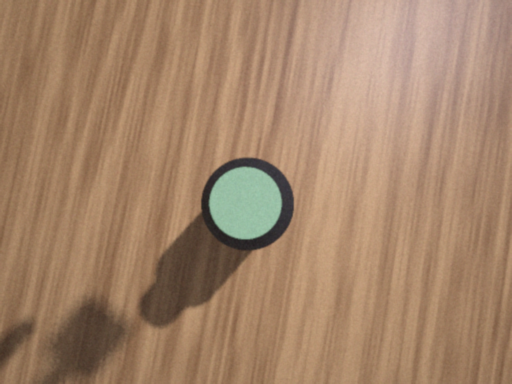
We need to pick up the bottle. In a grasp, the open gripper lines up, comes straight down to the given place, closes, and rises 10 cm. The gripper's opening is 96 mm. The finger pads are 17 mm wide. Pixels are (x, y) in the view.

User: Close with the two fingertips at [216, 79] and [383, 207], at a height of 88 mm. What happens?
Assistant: The fingers miss it, and close on air.
